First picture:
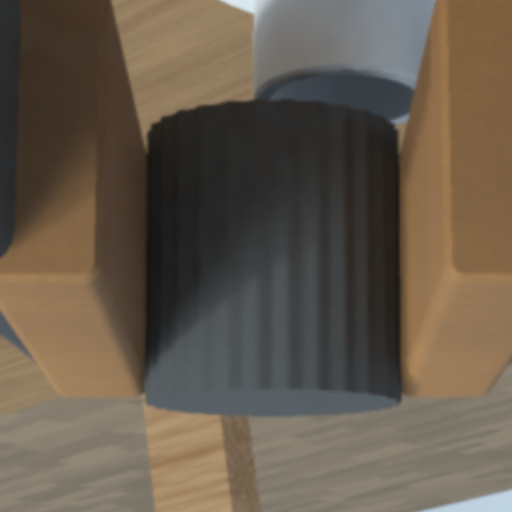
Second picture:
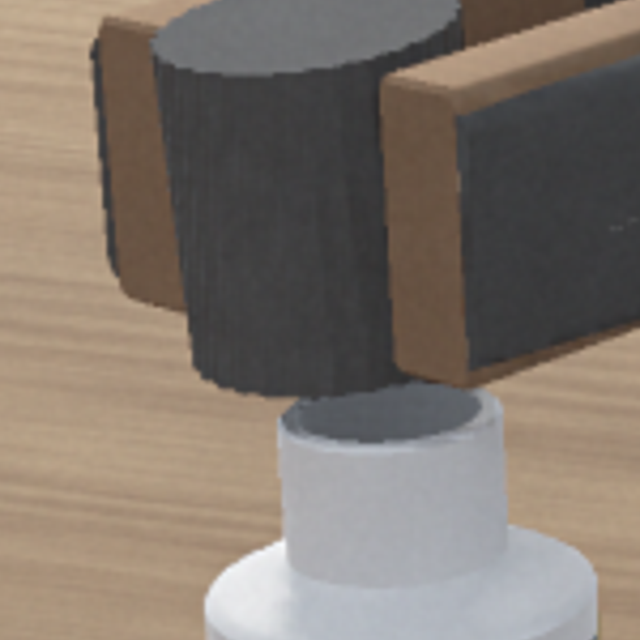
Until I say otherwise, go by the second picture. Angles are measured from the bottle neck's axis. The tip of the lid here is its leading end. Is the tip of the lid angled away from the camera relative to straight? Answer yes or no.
yes
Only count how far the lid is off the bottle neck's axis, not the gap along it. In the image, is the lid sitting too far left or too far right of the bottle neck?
Left
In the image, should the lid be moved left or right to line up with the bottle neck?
Right
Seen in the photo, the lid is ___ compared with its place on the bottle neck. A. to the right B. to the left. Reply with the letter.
B
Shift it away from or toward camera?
Toward
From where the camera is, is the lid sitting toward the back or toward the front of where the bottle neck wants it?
back
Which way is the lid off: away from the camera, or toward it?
away
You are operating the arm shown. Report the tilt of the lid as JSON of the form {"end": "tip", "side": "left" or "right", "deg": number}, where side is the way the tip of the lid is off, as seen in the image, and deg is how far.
{"end": "tip", "side": "right", "deg": 2.9}
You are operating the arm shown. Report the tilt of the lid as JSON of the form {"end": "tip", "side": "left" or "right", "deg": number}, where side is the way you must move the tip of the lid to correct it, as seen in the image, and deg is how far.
{"end": "tip", "side": "left", "deg": 2.9}
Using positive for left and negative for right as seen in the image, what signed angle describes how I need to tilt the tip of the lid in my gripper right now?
2.9°
